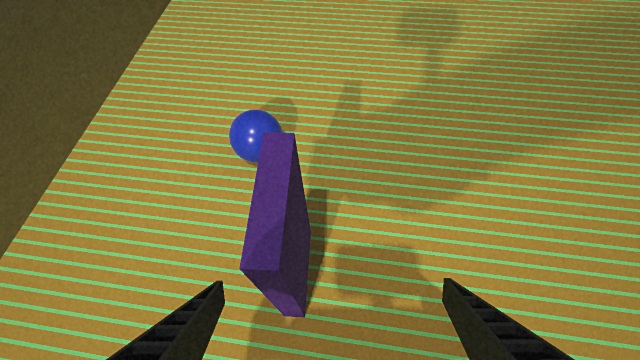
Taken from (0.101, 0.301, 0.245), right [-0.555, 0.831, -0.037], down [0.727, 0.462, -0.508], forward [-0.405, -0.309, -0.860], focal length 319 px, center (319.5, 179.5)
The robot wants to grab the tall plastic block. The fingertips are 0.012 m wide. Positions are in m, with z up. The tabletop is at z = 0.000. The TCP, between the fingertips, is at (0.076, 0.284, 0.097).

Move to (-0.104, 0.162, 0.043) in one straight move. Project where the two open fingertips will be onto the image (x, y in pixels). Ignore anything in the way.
(274, 64) and (378, 61)

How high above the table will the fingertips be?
0.043 m

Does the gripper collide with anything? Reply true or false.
true

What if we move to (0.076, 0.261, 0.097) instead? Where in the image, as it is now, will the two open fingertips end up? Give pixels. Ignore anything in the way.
(187, 264) and (395, 261)

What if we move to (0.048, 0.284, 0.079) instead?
(268, 254) and (453, 251)

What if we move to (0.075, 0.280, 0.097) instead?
(218, 285) and (434, 282)

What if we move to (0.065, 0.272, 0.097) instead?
(219, 257) and (426, 254)
